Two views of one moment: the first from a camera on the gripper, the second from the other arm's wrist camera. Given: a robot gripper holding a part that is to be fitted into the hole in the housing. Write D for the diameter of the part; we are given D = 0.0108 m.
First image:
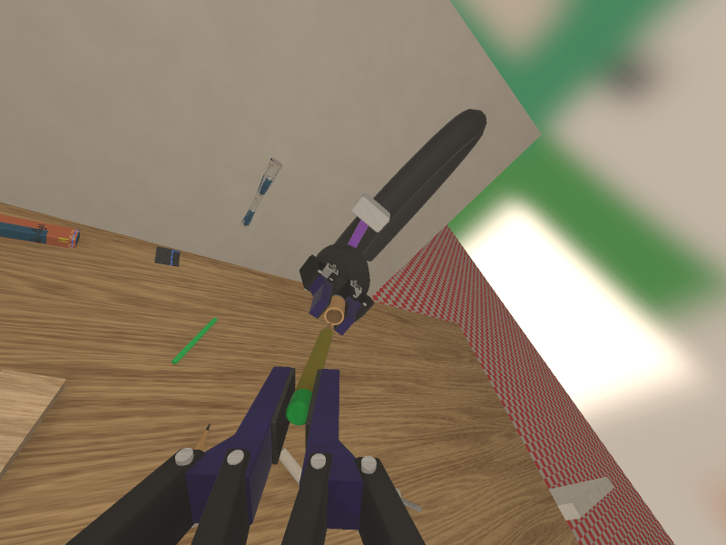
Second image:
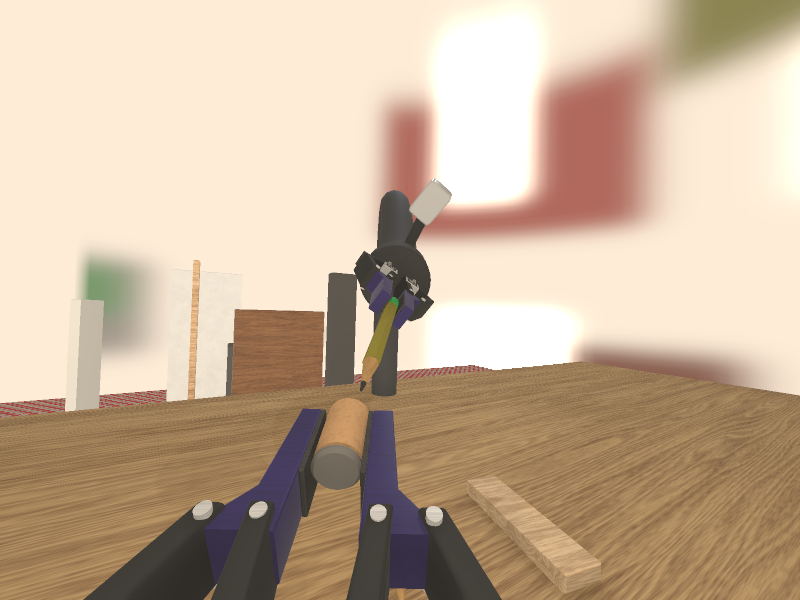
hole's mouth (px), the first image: (334, 316)
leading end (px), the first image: (330, 323)
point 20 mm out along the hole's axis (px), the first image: (332, 327)
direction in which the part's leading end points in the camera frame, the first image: [0.02, -0.15, 0.99]
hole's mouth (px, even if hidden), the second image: (349, 416)
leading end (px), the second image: (360, 390)
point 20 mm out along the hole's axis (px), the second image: (355, 391)
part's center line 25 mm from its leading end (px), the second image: (370, 363)
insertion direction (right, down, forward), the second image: [-0.01, 0.27, -0.96]
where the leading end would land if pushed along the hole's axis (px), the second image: (356, 414)
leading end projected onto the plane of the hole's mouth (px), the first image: (332, 313)
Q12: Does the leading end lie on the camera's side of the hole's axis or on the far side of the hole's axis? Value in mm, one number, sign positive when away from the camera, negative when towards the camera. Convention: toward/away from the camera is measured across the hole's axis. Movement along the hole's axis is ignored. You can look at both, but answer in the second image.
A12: -1.6
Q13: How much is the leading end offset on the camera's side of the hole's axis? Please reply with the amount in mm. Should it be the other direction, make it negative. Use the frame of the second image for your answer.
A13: +1.6
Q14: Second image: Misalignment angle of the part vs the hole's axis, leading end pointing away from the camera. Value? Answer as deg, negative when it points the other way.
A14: +8.9
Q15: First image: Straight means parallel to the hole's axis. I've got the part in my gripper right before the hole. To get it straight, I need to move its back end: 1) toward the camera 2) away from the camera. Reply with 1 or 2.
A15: 2
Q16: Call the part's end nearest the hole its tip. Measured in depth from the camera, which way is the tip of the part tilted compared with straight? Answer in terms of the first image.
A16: Away from the camera
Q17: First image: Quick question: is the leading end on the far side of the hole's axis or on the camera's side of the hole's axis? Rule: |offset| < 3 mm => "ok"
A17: ok
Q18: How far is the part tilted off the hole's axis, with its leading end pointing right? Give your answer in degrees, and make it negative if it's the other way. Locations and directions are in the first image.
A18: +2.8
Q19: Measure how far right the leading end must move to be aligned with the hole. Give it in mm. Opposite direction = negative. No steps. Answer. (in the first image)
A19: +2.2
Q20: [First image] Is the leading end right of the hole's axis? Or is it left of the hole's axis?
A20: left
